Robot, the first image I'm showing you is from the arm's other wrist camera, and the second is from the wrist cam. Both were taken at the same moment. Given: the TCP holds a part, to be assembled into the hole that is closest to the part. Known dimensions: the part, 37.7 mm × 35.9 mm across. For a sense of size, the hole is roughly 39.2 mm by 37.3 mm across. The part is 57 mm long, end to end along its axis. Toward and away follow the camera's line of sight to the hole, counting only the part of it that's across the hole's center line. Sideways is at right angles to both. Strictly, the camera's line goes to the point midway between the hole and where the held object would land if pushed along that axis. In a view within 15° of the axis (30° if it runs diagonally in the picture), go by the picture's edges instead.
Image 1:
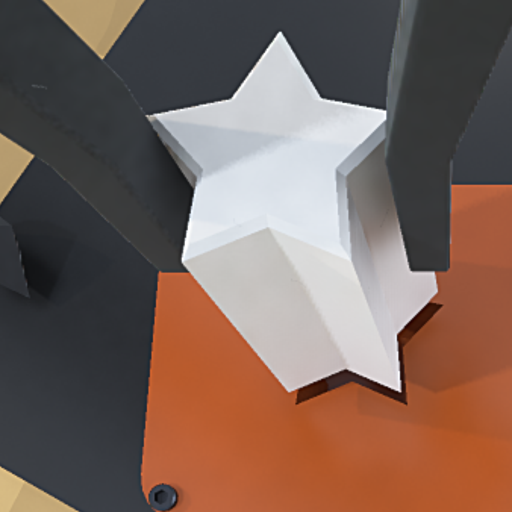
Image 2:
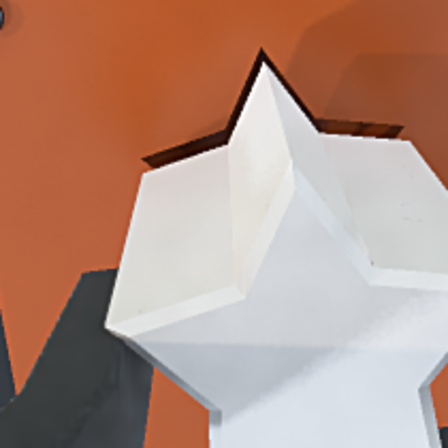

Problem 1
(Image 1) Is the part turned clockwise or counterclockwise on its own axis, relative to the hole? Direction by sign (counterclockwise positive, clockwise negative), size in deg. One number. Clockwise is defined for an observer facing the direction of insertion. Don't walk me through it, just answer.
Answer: 0.0
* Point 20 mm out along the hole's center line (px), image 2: (285, 224)
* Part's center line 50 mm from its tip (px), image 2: (309, 338)
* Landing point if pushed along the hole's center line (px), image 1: (354, 333)
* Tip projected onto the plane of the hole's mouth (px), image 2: (277, 185)
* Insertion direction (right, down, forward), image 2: [0.02, -0.24, 0.97]
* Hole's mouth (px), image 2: (277, 183)
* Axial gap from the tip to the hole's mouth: 6 mm
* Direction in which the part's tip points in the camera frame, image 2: [0.02, -0.24, 0.97]

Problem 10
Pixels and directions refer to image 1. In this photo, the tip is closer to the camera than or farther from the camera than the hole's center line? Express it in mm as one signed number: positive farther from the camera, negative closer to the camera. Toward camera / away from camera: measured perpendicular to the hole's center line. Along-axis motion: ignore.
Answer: 0

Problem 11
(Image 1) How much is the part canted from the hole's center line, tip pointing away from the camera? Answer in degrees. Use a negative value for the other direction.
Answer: 0.0
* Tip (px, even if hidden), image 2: (279, 196)
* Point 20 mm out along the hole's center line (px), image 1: (335, 290)
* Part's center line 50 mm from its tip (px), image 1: (284, 181)
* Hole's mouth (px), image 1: (354, 332)
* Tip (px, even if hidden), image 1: (348, 321)
